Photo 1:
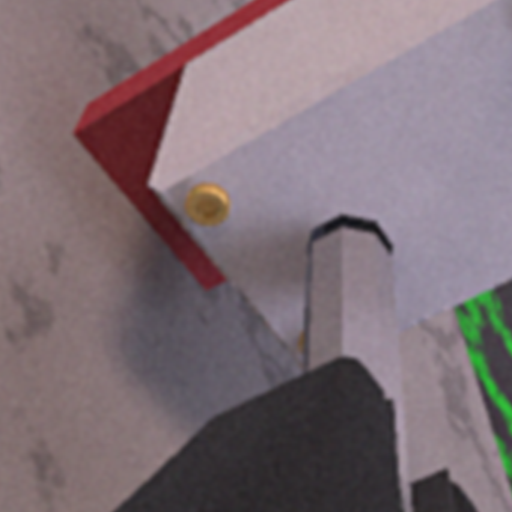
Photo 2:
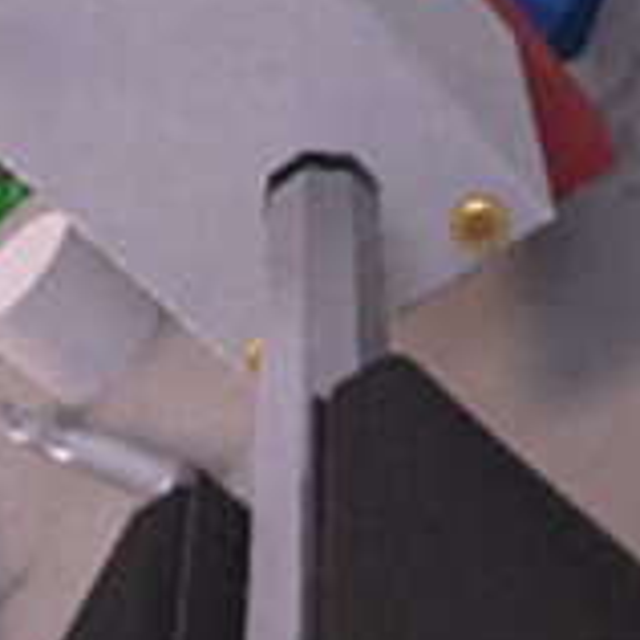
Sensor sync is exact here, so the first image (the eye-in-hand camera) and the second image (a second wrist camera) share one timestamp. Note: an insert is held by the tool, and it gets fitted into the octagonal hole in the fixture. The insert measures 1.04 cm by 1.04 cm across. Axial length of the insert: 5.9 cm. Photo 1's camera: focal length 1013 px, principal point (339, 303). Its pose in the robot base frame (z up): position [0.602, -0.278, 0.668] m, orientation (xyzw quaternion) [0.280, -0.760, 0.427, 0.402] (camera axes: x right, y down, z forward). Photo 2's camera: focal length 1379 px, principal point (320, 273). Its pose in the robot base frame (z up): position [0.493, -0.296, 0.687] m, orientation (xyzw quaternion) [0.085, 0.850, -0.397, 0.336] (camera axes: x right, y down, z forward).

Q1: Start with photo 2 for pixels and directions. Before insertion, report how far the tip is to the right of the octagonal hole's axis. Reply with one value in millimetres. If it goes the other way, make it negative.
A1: 0.0
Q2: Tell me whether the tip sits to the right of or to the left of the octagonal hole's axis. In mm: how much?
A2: 0.0 mm
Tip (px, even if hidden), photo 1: (348, 261)
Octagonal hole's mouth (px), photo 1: (348, 252)
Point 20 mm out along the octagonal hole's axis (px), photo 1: (349, 347)
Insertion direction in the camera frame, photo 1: [0.00, -0.59, 0.81]
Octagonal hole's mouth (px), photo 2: (322, 200)
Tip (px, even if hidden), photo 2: (322, 214)
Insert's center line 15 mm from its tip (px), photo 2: (323, 312)
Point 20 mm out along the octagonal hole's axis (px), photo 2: (321, 333)
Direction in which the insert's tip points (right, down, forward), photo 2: [0.00, -0.60, 0.80]
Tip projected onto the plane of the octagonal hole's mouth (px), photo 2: (322, 201)
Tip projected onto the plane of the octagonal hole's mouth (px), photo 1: (348, 252)
